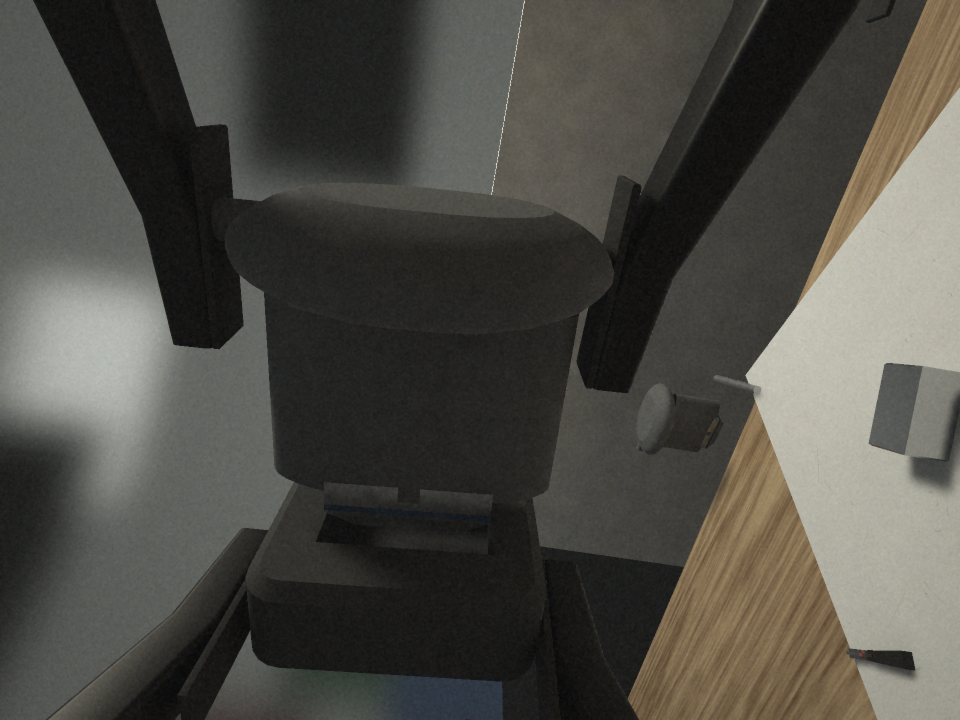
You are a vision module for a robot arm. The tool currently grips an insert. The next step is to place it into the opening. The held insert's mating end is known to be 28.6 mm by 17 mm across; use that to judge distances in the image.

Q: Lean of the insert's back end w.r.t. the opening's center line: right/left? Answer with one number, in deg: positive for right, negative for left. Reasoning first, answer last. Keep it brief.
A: Tip at [411, 507]
50 mm back along its center line: [426, 247]
If it were straight, that would be at [427, 247]
The difference has a component of 0.9 px left
At about 6.46 px/mm, that's 0.9 / 6.46 = 0.1 mm
Its back end leans asin(0.1 / 50) = 0° that way
Answer: 0
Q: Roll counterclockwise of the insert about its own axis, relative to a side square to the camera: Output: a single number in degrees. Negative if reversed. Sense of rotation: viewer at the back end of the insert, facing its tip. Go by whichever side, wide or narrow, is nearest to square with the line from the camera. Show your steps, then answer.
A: Across its tip, its midline runs from [360, 503] to [462, 511]
Square to the camera, that would run from [360, 506] to [462, 509]
So it's rolled about 4° clockwise
Answer: -4
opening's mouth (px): [411, 511]
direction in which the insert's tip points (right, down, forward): [-0.10, 0.92, 0.38]
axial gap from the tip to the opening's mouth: 0.5 mm
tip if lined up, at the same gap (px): [411, 509]
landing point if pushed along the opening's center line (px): [411, 509]
